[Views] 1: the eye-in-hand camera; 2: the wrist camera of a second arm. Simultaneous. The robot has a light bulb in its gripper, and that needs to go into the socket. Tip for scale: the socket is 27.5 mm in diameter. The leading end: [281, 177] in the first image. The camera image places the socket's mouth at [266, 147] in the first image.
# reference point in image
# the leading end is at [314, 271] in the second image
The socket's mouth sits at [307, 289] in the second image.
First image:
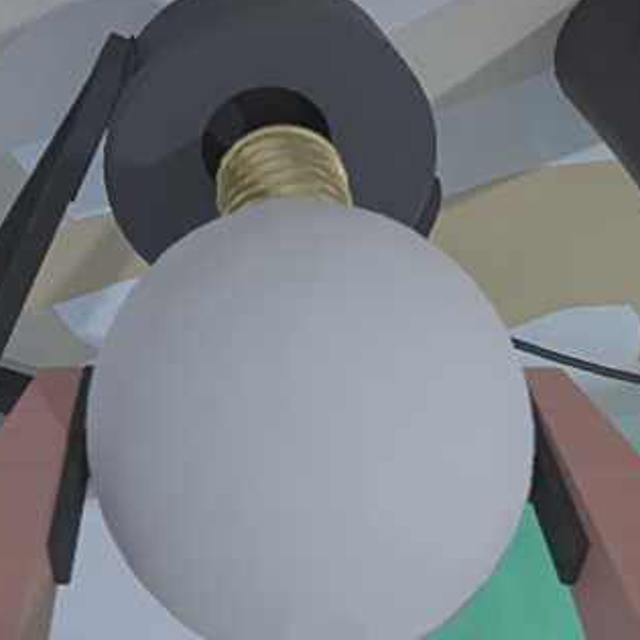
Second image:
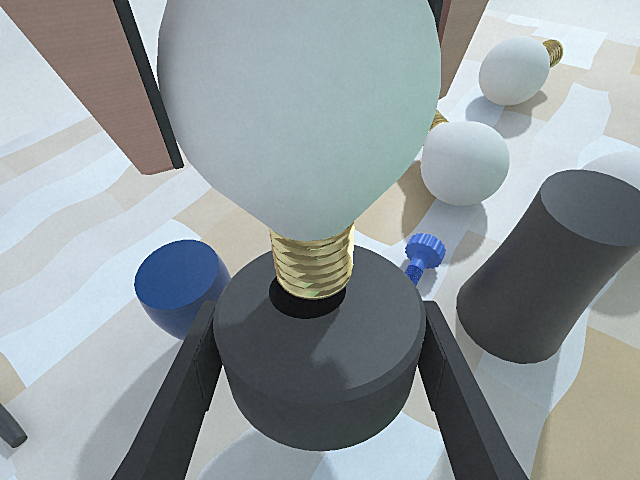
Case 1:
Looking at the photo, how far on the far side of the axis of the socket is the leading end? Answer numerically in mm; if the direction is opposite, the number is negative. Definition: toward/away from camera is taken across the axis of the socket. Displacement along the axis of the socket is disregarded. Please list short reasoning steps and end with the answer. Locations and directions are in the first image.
The first image: leading end at [281, 177], socket at [266, 147]
The second image: leading end at [314, 271], socket at [307, 289]
Let g be the gap along the axis, d the offset away from the first image's camera, and s the offset to the right in the first image
s ≈ 1.5 mm
In the first image it looks 6.6 mm out along the axis: 0.44 g + 0.9 d - 0.01 s = 6.6
In the second image it looks 5.8 mm out along the axis: 0.71 g - 0.57 d + 0.41 s = 5.8
Solving: g = 9.5 mm, d = 2.7 mm
Answer: 2.7
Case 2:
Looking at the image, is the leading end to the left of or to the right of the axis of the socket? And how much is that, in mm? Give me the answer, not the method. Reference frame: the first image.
1.5 mm right
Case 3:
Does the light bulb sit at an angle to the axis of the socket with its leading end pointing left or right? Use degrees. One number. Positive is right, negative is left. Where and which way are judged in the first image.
5
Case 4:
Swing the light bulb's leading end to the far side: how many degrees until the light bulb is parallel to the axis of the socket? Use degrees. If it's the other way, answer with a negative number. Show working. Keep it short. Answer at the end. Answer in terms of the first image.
Leading end at [281, 177]
50 mm back along its center line: [299, 361]
If it were straight, that would be at [321, 338]
The difference has a component of 18.6 px to the far side
At about 5.35 px/mm, that's 18.6 / 5.35 = 3.5 mm
Its tail end leans asin(3.5 / 50) = 4° that way, so its leading end points to the near side
Answer: 4
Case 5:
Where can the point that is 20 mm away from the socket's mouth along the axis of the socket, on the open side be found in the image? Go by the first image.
[277, 193]
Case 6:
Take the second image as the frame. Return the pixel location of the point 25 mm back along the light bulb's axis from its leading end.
[310, 212]
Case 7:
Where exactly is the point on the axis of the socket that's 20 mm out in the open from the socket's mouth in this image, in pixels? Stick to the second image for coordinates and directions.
[304, 244]
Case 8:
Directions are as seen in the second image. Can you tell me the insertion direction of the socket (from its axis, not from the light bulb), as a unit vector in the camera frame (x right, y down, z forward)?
[0.02, 0.80, 0.60]
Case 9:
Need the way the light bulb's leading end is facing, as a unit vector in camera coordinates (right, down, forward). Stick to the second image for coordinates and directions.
[0.04, 0.73, 0.68]
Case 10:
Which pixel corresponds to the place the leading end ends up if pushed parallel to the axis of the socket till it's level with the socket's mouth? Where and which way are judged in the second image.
[315, 291]
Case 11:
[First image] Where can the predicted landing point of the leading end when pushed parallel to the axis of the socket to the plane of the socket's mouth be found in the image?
[276, 156]
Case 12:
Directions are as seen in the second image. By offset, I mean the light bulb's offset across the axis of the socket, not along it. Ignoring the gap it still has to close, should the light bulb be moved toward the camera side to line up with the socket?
No
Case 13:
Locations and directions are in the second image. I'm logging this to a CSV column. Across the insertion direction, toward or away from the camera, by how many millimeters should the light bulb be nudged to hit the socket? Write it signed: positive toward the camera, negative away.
-1.3
